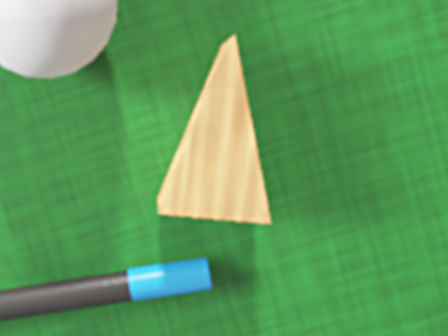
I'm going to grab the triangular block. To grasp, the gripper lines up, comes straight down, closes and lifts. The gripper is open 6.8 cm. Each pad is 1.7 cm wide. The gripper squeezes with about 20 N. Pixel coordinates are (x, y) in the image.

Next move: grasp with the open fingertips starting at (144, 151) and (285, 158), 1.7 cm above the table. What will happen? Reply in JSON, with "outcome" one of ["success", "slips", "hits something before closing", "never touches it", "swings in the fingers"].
{"outcome": "success"}
